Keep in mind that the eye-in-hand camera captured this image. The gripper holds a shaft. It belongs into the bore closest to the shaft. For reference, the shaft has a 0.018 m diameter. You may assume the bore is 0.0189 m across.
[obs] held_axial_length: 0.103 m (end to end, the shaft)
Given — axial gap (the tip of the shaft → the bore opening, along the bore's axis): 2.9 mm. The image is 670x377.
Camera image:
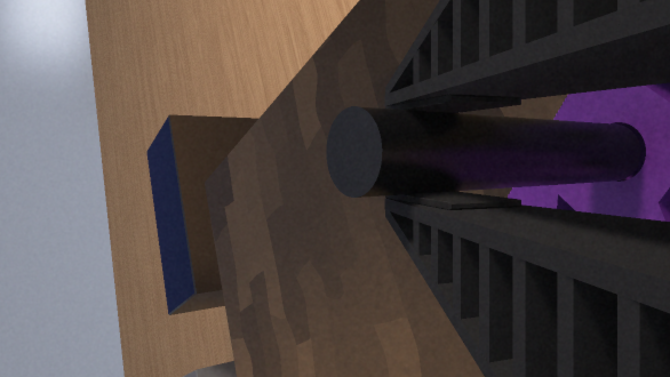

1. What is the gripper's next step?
Swing the shaft's rear end 3.4 degrees away from the viewer, pivoting on its tip. Then push it straight in.

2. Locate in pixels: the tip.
(613, 152)

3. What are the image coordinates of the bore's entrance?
(617, 151)

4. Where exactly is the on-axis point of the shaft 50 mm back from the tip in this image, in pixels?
(516, 152)

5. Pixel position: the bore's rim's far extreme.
(591, 151)

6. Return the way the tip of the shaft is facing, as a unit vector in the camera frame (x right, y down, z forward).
[0.74, 0.00, 0.67]

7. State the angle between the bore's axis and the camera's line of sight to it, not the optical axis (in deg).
30.8 degrees
